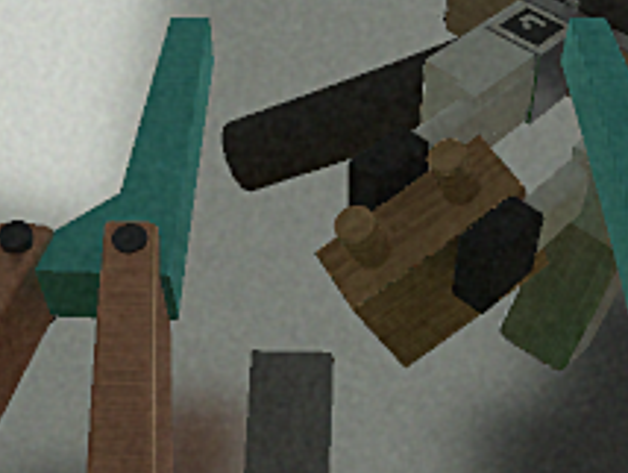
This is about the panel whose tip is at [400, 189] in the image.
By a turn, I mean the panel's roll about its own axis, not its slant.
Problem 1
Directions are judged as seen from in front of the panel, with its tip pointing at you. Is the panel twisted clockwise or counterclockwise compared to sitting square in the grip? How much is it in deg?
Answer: clockwise, 16.2°

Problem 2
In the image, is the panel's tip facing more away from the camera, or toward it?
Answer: toward
